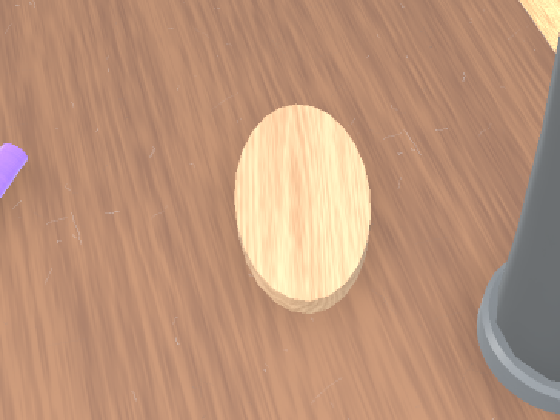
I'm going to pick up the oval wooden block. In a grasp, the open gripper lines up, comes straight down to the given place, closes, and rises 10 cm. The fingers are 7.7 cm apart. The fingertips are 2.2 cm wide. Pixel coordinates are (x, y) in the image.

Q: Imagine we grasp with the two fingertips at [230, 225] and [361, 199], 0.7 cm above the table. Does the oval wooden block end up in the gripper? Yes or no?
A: No
